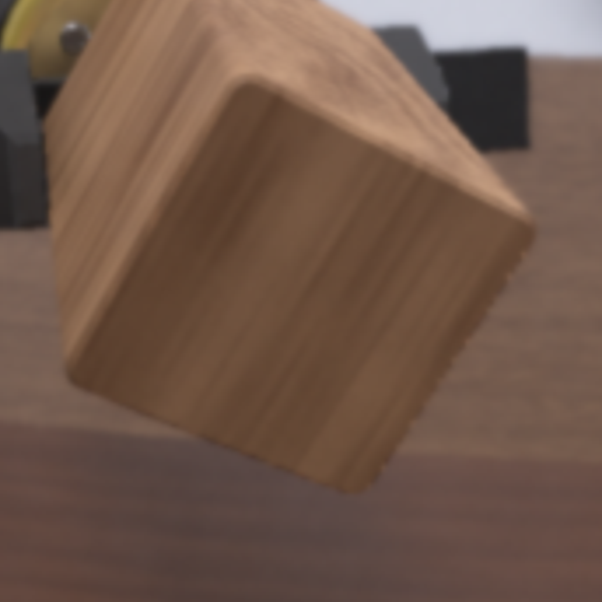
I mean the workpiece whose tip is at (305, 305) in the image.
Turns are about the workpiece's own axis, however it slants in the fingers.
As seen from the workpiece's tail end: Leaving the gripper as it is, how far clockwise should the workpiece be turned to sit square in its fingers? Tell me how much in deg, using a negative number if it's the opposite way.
31
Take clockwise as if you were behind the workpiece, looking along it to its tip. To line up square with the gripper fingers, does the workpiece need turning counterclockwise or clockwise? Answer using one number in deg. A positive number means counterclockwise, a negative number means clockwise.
-31
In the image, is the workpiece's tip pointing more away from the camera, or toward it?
Toward
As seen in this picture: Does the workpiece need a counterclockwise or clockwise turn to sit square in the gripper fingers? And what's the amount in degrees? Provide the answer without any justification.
Counterclockwise, 31°
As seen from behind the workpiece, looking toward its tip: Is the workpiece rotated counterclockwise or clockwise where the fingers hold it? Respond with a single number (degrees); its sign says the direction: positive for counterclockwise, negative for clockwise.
31
